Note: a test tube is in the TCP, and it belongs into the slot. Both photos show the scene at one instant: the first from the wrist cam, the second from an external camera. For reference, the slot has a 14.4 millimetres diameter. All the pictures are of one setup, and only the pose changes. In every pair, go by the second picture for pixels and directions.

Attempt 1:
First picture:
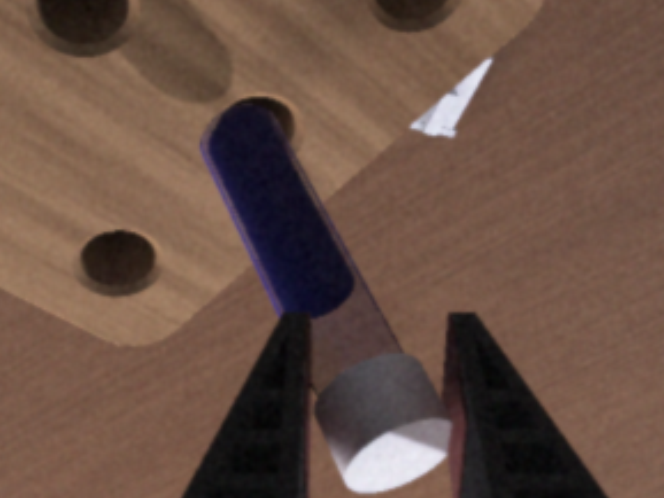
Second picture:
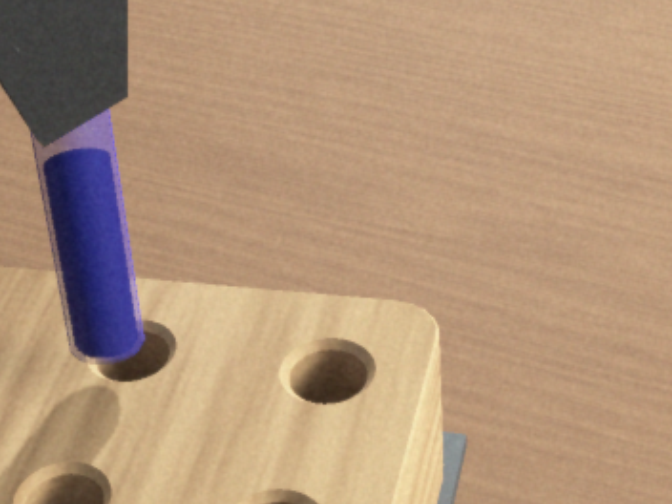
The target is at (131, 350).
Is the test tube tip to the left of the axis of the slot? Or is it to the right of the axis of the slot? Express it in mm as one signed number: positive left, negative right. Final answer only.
4
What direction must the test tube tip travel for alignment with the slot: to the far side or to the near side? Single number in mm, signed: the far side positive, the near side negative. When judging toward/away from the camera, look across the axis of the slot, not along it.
6
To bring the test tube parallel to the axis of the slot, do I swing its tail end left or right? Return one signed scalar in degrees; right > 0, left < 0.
-3

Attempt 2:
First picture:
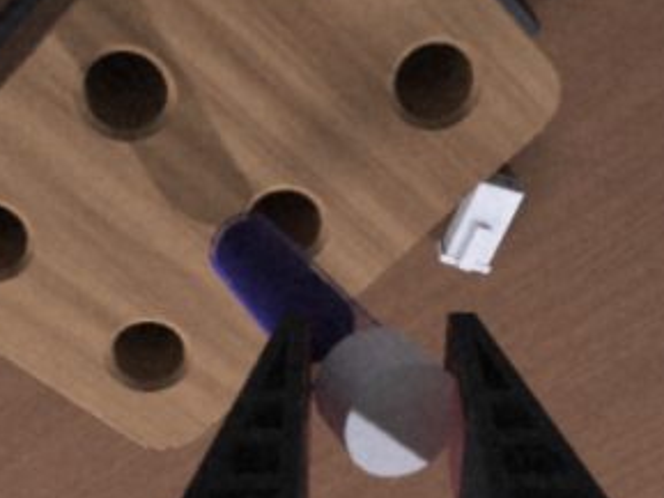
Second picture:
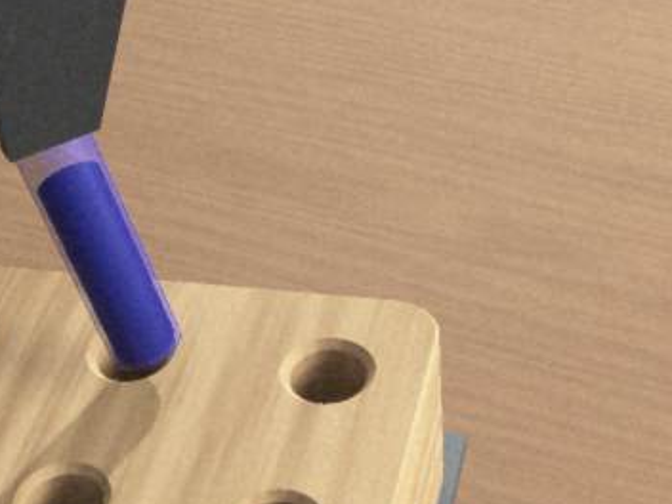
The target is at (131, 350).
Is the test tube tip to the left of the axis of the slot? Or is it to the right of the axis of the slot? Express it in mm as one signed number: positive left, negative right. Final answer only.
-3
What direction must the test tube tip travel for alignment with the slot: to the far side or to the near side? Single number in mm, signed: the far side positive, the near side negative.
7
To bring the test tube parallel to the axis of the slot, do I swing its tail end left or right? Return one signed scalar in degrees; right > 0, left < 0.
11

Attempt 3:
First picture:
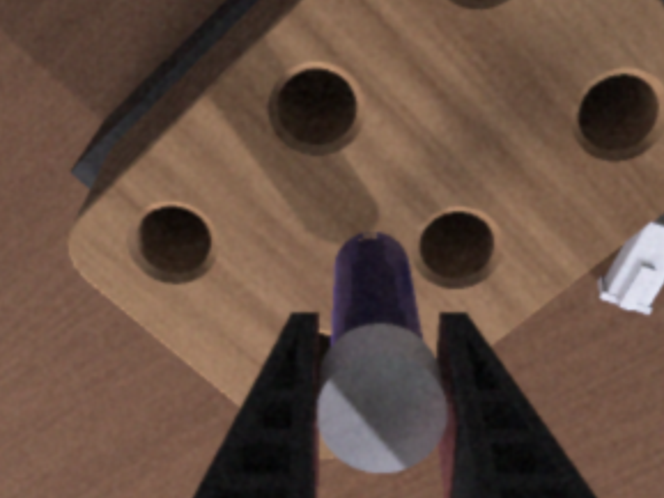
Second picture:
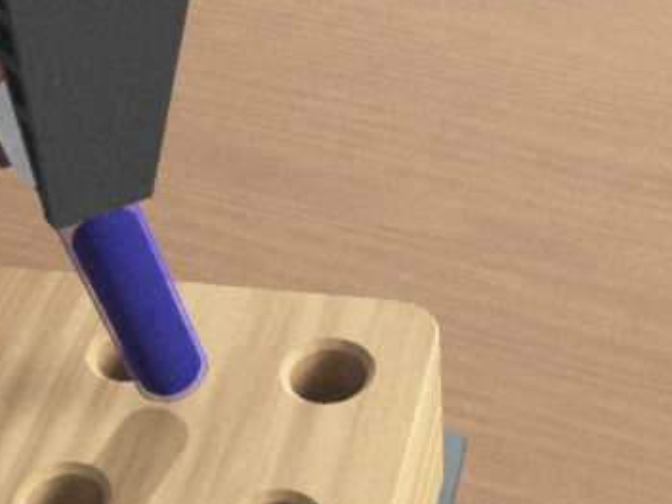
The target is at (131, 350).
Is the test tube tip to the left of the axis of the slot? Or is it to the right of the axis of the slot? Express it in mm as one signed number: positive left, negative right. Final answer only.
-7
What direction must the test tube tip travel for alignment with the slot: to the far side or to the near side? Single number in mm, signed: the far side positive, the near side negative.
15
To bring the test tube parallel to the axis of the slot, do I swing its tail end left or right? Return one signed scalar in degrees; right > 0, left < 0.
10

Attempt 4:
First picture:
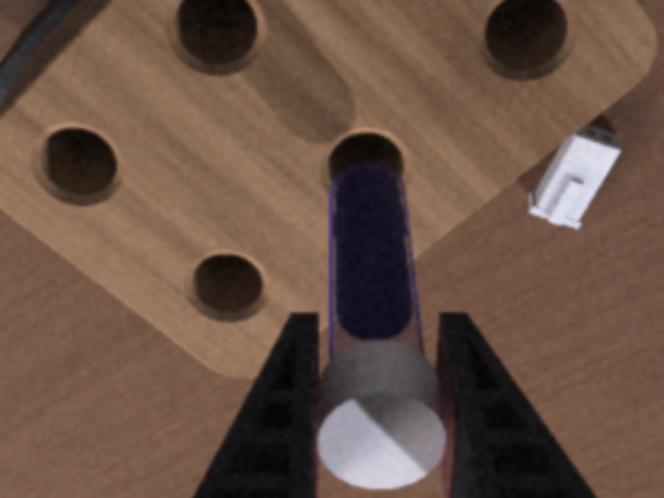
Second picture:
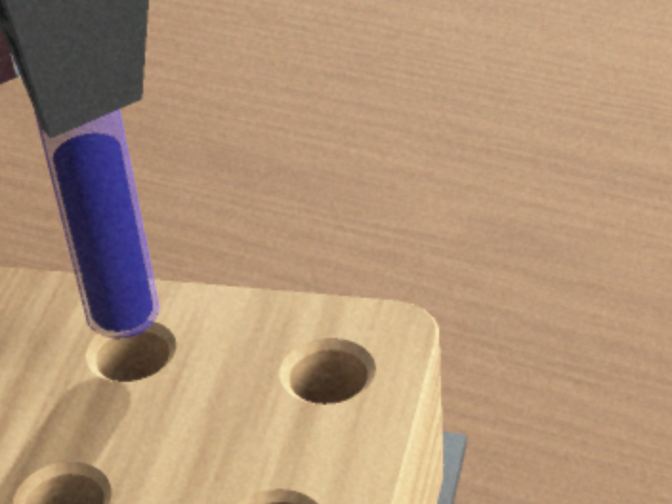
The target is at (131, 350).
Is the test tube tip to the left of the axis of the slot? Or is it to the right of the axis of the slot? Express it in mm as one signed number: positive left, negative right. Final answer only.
0
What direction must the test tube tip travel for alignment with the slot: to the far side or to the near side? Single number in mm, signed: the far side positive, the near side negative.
0
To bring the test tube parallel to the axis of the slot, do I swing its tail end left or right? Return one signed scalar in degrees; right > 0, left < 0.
0
